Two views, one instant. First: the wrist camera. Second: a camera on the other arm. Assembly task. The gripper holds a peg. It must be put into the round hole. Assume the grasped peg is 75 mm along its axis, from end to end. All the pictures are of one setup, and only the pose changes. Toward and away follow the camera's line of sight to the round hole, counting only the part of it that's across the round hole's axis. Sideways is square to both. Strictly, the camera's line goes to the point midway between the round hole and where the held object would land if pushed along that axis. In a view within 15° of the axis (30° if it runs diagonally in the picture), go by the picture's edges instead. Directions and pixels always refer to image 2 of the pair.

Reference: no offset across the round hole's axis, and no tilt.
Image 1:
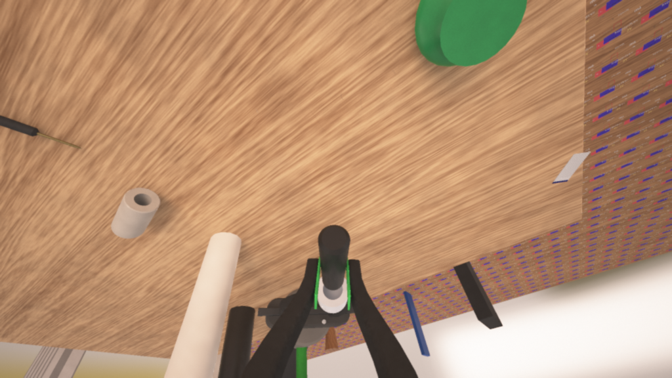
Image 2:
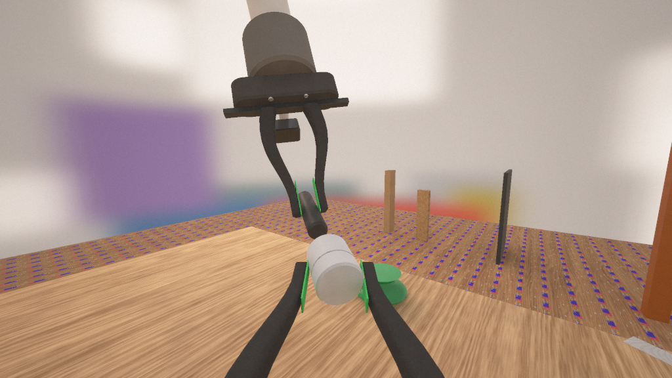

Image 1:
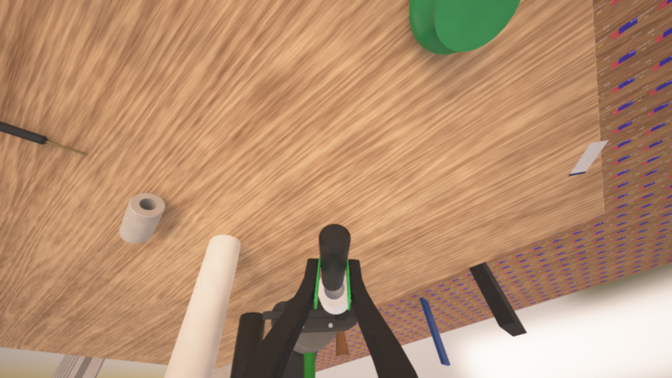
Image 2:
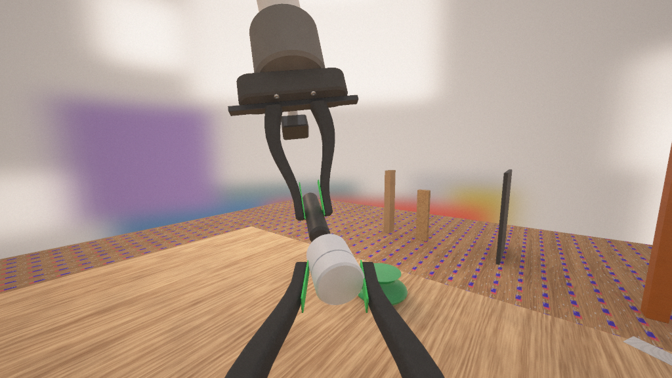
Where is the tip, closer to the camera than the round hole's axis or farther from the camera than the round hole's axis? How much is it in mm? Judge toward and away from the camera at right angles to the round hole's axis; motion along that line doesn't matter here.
0.1 mm farther

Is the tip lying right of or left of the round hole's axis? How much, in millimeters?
0.2 mm left

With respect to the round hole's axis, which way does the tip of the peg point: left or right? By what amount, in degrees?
4° left

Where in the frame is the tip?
[320, 237]

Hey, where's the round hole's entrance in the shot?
[327, 252]

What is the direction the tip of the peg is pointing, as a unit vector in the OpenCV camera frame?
[0.19, 0.33, -0.92]

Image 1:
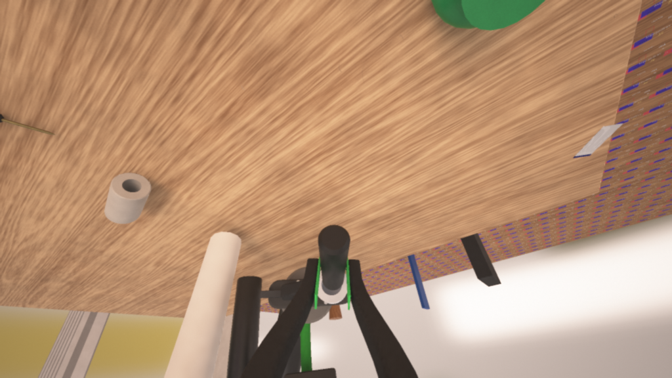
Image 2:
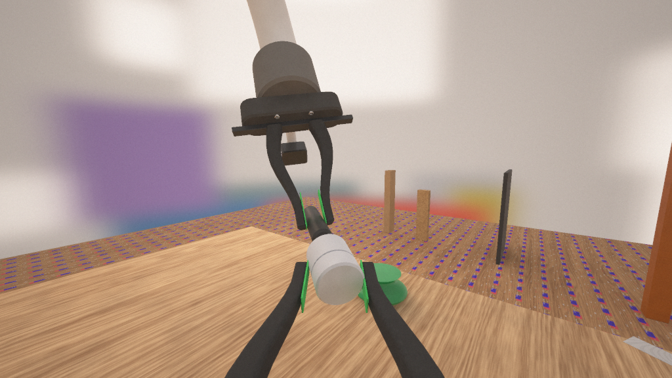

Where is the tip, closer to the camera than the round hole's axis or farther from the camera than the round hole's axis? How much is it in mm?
1.8 mm farther

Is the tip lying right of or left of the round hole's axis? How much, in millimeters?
1.0 mm right

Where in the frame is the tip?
[323, 239]

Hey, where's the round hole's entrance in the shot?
[327, 252]

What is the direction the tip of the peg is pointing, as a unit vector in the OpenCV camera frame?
[0.22, 0.17, -0.96]

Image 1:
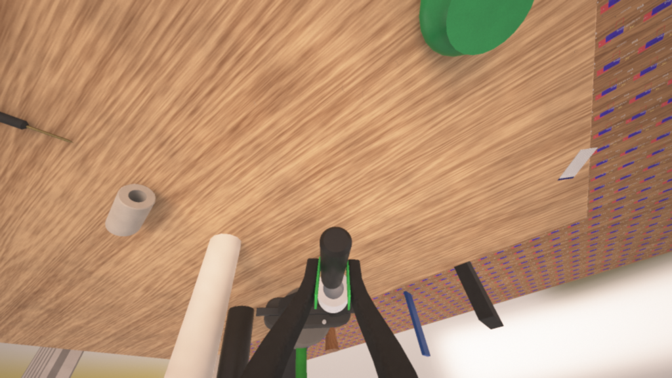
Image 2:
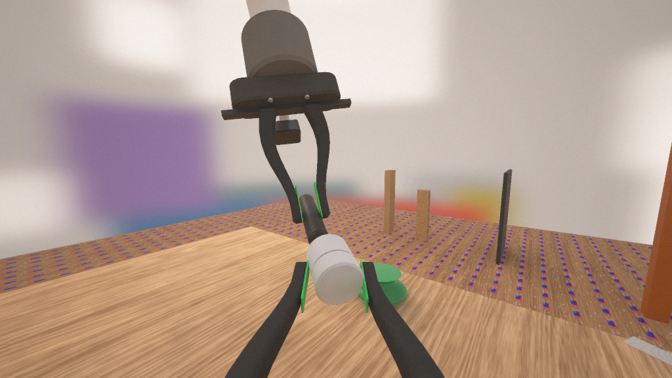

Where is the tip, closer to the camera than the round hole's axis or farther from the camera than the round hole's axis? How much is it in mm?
1.7 mm farther

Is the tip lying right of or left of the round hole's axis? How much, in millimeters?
1.9 mm left

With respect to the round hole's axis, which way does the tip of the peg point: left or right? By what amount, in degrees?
2° left

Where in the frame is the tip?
[319, 240]

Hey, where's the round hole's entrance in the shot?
[327, 252]

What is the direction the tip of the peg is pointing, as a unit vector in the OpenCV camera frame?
[0.23, 0.34, -0.91]

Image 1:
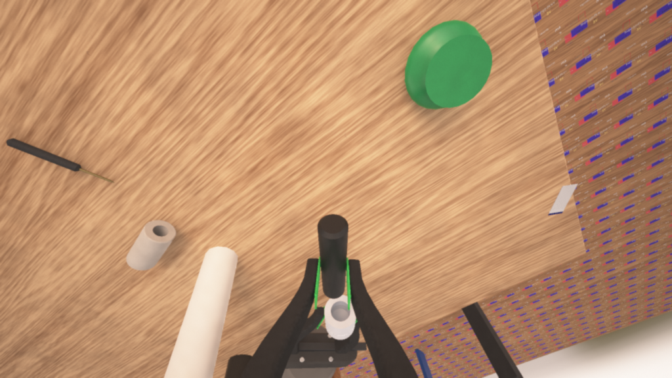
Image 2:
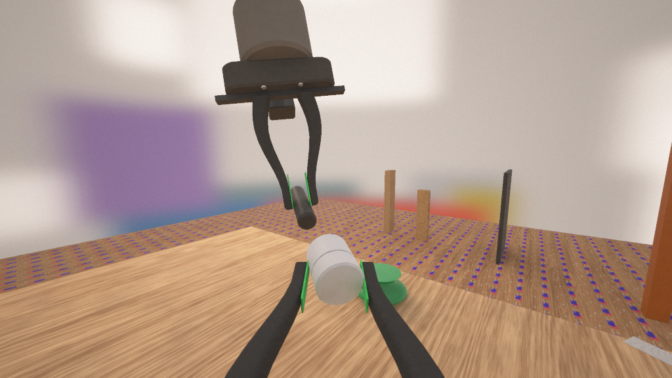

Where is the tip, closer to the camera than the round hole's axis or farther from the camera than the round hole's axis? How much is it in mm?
2.4 mm closer

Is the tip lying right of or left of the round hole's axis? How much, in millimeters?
5.0 mm left

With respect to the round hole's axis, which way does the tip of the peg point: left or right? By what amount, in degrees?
0°

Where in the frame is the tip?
[307, 222]

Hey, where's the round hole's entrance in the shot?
[327, 252]

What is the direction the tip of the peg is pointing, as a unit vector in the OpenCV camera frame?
[0.26, 0.31, -0.91]

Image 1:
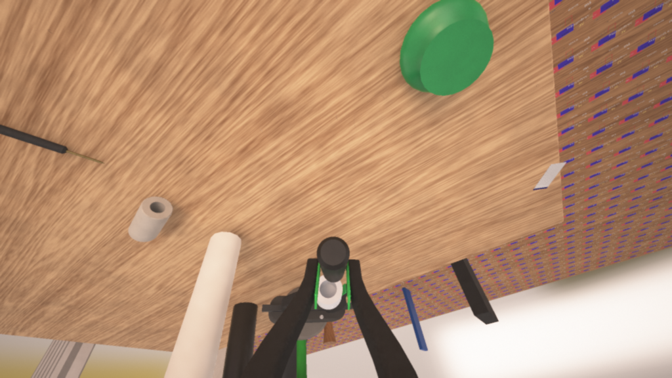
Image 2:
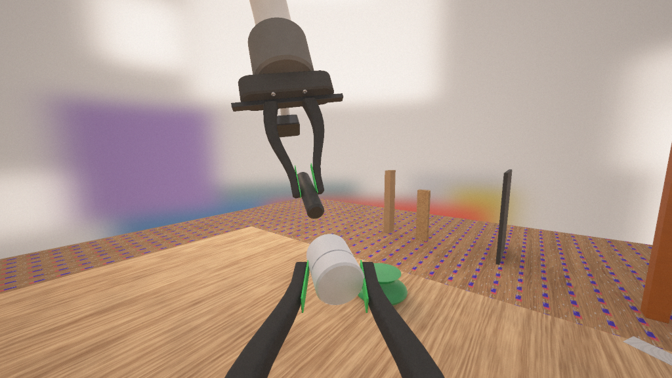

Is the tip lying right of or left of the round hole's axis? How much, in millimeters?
4.7 mm right

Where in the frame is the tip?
[316, 212]

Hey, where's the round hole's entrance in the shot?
[327, 252]

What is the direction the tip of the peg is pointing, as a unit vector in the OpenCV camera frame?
[0.27, 0.45, -0.85]
